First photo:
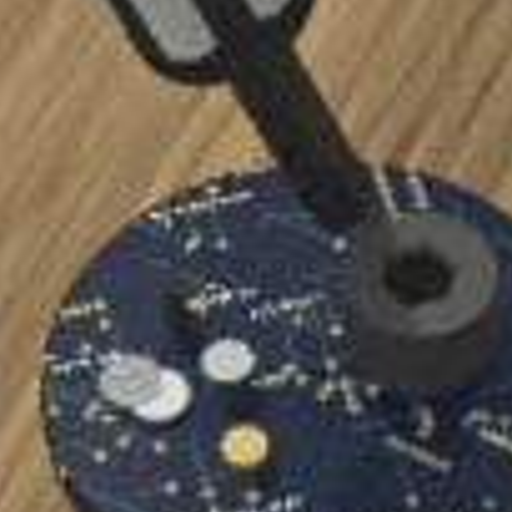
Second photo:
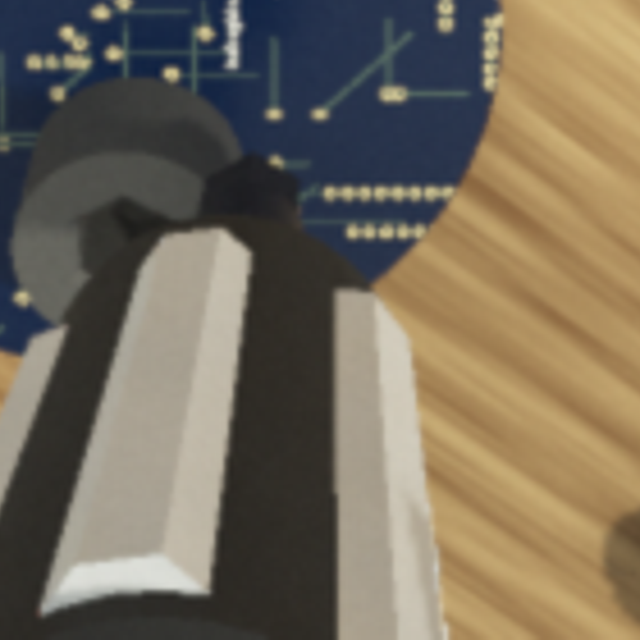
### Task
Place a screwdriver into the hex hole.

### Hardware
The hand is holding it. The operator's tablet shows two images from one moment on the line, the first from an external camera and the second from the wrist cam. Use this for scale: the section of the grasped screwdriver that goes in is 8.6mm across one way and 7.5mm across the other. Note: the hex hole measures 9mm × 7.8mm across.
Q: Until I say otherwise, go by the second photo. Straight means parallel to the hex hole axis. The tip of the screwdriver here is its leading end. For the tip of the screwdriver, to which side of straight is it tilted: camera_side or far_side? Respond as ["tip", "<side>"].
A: ["tip", "far_side"]
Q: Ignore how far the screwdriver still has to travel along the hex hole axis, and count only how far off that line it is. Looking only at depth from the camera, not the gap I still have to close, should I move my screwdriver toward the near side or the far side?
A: Toward the far side.
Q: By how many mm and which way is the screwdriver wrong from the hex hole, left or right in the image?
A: 10 mm right
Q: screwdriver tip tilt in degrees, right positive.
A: 2
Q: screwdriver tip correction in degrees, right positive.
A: -2
